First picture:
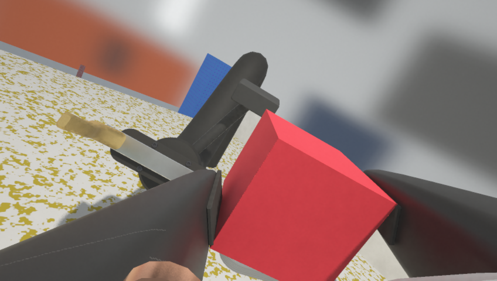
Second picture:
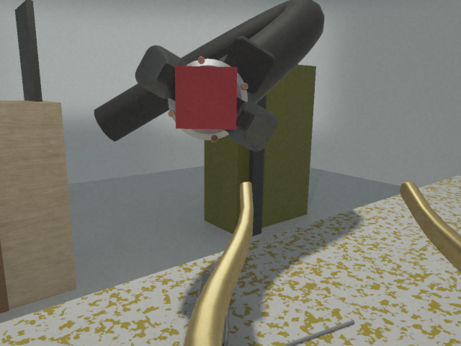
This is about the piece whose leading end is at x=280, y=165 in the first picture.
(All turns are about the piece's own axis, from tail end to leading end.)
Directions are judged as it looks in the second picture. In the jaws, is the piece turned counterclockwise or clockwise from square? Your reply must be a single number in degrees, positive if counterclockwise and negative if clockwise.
30
